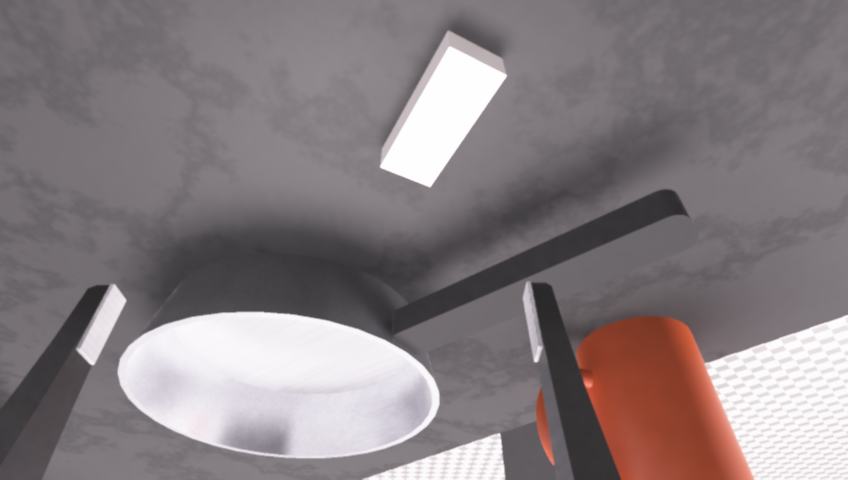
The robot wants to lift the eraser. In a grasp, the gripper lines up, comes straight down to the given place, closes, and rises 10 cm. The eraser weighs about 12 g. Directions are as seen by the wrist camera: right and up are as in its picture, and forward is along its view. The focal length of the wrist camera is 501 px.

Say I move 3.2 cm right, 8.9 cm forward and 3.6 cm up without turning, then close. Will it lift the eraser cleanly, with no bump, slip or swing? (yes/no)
no

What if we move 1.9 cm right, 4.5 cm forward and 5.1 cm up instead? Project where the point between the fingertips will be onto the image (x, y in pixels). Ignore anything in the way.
(410, 121)

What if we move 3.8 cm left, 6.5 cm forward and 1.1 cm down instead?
(254, 301)

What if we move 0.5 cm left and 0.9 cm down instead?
(301, 330)

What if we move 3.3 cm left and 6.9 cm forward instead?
(271, 272)

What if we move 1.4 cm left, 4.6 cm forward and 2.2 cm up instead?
(307, 208)

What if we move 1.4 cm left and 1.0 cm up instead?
(262, 246)
